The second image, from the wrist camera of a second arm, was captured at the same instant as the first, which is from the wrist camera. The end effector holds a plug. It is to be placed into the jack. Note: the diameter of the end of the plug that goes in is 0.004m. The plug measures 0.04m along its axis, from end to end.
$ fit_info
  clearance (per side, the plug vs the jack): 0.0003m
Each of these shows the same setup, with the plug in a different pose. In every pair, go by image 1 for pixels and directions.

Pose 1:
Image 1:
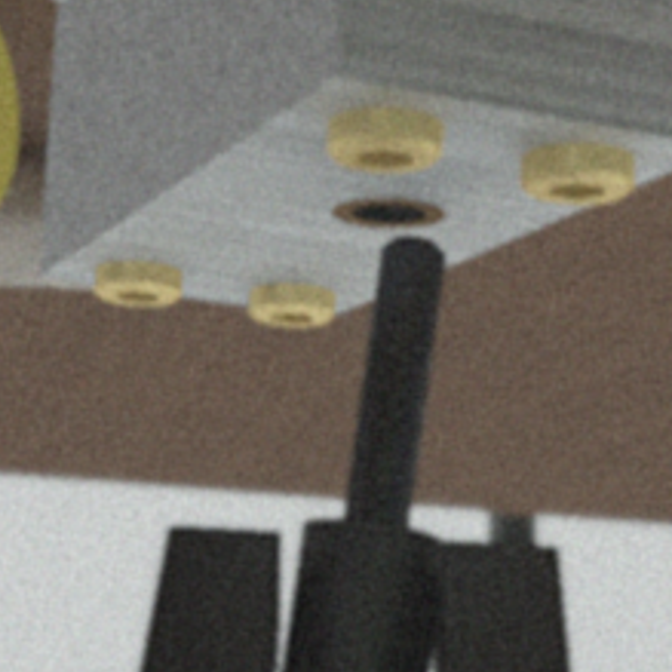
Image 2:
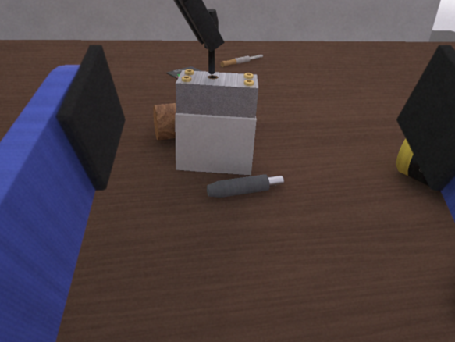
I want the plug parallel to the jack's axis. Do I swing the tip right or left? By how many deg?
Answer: left, 6 degrees
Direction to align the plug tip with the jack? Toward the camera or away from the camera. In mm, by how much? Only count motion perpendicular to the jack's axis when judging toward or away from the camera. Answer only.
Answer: away, 0.1 mm
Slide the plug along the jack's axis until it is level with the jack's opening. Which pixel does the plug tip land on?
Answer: [416, 213]
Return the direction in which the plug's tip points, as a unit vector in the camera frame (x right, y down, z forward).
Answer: [0.16, -0.96, 0.21]

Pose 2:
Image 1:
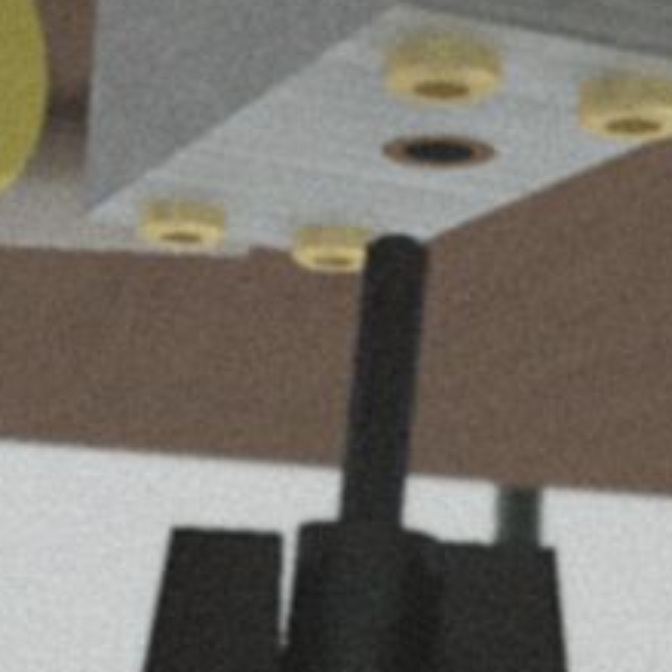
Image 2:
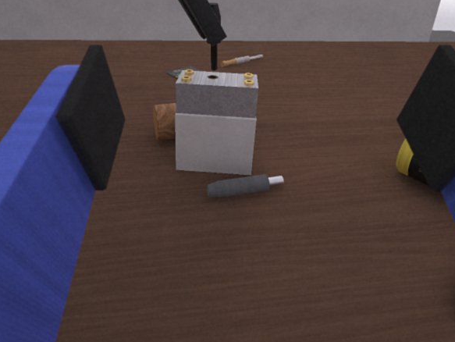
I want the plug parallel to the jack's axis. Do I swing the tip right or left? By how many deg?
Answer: left, 3 degrees
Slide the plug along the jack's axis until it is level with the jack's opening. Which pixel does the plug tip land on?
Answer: [402, 150]
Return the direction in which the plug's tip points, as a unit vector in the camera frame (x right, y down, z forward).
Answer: [0.12, -0.97, 0.20]

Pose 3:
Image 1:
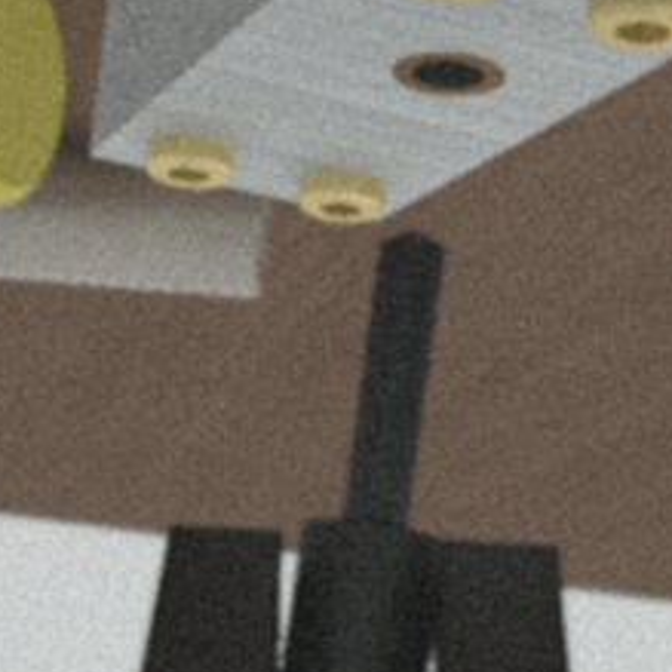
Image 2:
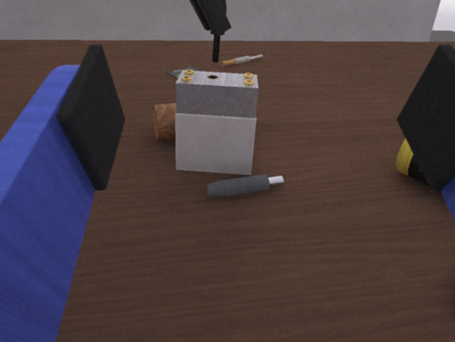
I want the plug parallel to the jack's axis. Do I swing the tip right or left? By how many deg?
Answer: left, 3 degrees
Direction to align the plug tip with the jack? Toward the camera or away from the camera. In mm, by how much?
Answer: toward, 0.7 mm
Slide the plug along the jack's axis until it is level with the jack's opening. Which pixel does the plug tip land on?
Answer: [427, 77]
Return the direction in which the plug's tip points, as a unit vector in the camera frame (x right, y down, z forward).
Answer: [0.15, -0.97, 0.16]

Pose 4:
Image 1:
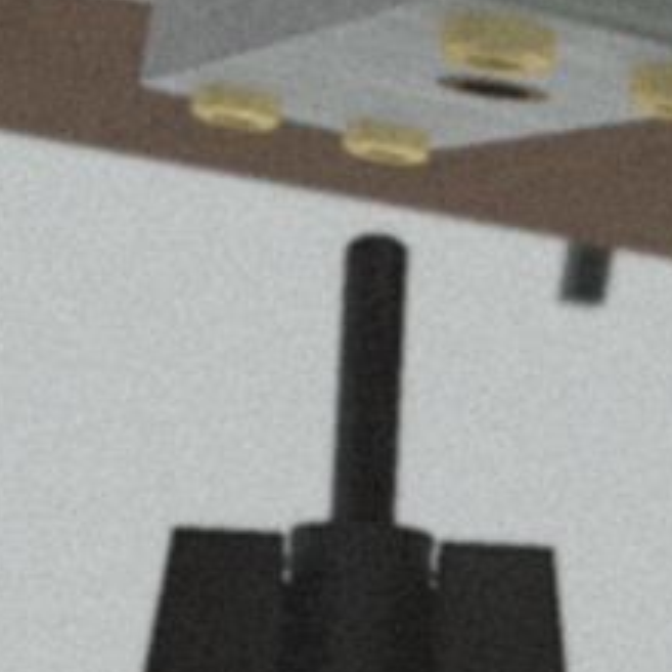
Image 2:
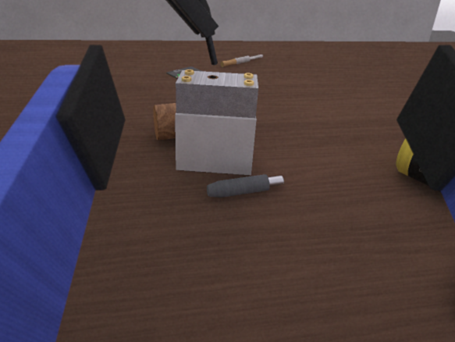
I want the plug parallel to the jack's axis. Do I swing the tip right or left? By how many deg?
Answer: right, 7 degrees
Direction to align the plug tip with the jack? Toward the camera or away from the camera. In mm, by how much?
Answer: away, 1.1 mm
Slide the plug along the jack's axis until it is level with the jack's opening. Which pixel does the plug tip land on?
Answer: [406, 72]
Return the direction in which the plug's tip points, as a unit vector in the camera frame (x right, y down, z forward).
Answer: [0.07, -0.97, 0.21]
